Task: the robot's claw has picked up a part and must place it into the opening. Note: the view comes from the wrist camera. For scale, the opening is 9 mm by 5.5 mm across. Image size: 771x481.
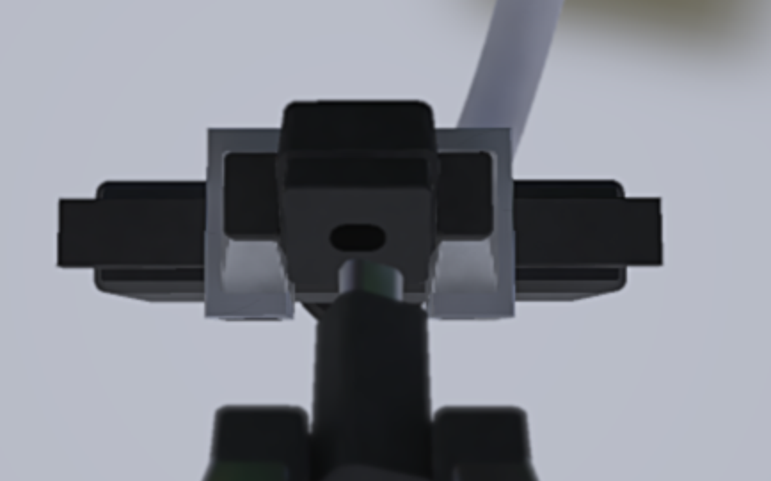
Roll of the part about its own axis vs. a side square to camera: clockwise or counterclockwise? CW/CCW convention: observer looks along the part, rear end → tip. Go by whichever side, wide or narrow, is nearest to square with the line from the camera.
clockwise
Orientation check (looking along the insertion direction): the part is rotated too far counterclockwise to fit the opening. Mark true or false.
False
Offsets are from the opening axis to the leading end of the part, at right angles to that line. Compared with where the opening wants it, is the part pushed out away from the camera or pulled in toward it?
Pulled in
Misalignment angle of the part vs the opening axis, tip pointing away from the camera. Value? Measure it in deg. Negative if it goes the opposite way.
-14
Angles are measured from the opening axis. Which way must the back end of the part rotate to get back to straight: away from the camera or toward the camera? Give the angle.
Toward the camera, 14°
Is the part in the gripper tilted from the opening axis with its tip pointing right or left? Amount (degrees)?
0°
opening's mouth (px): (357, 238)
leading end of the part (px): (371, 273)
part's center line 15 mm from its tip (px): (371, 380)
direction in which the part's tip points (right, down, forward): [0.00, -0.79, 0.61]
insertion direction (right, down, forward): [0.00, -0.62, 0.79]
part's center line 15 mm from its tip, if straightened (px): (372, 359)
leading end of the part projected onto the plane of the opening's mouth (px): (370, 148)
